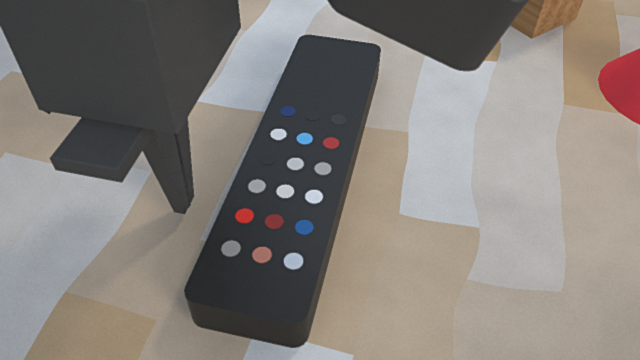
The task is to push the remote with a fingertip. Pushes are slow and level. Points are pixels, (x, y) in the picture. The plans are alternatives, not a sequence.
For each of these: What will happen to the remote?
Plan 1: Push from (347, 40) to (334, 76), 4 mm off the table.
It slides along with almost no turn.
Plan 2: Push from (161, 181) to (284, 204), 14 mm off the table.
It slides, and turns counterclockwise by about 15° (seen from above).
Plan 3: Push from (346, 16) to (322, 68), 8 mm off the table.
It slides along with almost no turn.
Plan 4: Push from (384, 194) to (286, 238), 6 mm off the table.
It slides, and turns clockwise by about 15° (seen from above).
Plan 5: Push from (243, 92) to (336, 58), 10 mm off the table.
It slides, and turns clockwise by about 15° (seen from above).
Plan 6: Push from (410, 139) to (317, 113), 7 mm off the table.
It slides, and turns counterclockwise by about 15° (seen from above).
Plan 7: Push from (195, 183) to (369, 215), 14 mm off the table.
It slides, and turns counterclockwise by about 35° (seen from above).
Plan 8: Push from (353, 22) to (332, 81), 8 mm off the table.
It slides along with almost no turn.
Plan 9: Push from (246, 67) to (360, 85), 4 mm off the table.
It slides, and turns clockwise by about 20° (seen from above).
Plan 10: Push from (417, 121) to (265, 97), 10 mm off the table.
It slides, and turns counterclockwise by about 30° (seen from above).
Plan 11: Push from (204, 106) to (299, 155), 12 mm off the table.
It slides along with almost no turn.
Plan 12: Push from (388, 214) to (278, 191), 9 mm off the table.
It slides, and turns clockwise by about 20° (seen from above).
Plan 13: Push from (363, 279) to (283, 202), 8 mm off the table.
It slides, and turns clockwise by about 15° (seen from above).
